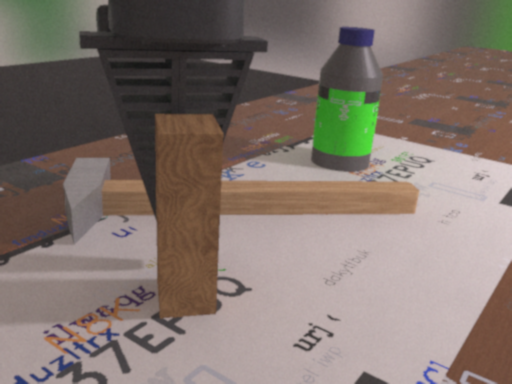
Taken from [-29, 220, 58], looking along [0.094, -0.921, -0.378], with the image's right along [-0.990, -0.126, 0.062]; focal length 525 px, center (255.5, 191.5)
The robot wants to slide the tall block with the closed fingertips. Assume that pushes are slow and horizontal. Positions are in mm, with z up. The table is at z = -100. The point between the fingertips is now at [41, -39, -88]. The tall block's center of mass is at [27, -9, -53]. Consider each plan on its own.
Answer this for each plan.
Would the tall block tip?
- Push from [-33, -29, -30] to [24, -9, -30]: Yes.
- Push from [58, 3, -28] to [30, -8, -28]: Yes.
